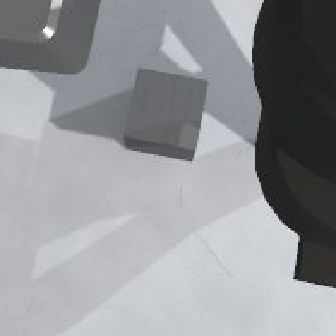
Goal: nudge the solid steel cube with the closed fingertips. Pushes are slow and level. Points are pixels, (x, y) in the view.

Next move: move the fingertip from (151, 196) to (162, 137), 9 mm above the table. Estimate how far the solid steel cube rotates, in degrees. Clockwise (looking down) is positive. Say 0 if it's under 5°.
0
